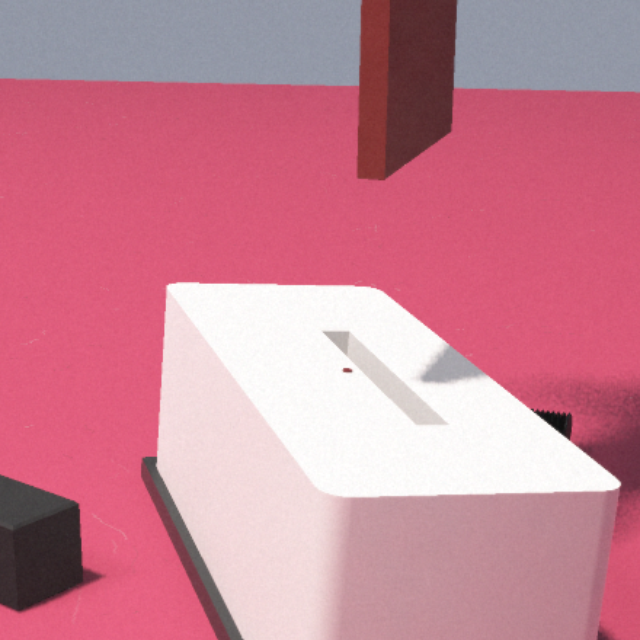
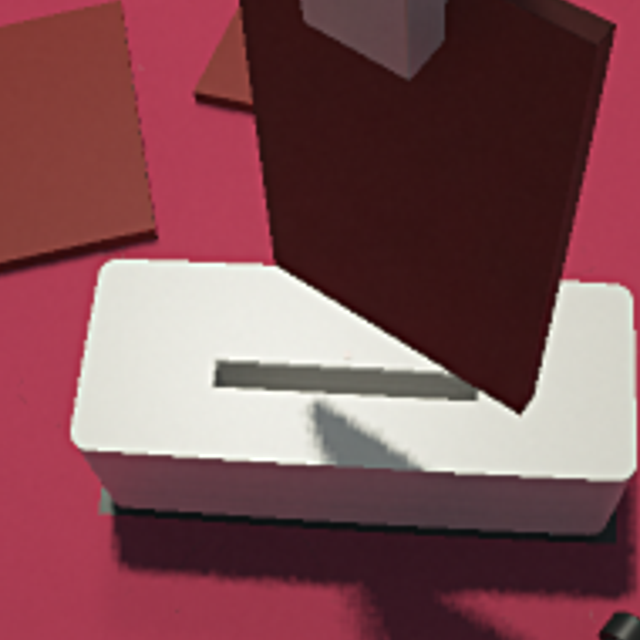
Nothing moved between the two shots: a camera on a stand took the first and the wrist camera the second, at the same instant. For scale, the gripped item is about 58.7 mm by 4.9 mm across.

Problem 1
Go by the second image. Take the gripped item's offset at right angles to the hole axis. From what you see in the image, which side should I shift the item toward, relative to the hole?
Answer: The left

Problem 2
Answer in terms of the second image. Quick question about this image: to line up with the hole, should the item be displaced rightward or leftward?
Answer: It should be displaced leftward.

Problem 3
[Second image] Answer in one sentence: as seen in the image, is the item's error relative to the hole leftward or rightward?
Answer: Its error is rightward.

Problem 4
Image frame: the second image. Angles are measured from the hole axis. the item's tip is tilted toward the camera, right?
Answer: yes

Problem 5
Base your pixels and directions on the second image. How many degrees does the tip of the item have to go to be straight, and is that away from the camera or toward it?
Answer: 4°, away from the camera

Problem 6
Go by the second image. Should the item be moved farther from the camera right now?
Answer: Yes

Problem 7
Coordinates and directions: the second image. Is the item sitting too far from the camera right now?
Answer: No

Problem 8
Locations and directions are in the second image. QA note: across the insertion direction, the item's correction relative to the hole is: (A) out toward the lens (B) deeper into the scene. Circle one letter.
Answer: B

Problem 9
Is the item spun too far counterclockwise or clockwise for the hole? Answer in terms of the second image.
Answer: Clockwise

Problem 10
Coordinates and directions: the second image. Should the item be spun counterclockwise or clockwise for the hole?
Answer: Counterclockwise
